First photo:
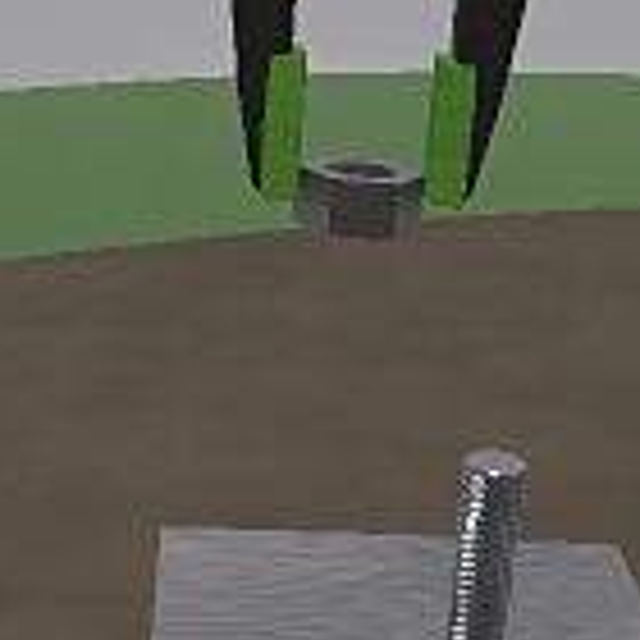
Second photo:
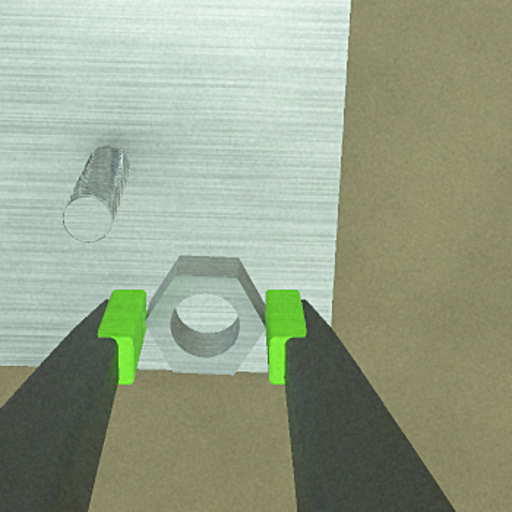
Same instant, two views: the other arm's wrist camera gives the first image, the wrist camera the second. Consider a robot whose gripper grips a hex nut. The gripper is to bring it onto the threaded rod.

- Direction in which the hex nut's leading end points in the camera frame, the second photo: [0.03, -0.28, 0.96]
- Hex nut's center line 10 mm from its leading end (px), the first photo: (361, 170)
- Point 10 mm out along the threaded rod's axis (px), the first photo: (502, 411)
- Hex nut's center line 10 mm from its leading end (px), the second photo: (205, 325)
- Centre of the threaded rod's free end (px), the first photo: (496, 461)
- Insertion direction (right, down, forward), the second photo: [0.00, -0.28, 0.96]
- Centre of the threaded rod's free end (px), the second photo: (87, 219)
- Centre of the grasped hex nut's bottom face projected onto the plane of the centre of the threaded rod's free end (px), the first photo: (339, 452)

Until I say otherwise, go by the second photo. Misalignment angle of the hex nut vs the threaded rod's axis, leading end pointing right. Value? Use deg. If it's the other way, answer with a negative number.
2

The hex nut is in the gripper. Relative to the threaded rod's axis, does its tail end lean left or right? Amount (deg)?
Left, 2 deg
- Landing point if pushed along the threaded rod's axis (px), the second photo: (212, 226)
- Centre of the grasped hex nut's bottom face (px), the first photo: (356, 226)
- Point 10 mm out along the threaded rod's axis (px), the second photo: (81, 234)
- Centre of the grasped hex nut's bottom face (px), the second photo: (208, 302)

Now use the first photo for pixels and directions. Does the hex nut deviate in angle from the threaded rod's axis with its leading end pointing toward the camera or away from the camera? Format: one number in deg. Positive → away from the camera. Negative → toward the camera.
0
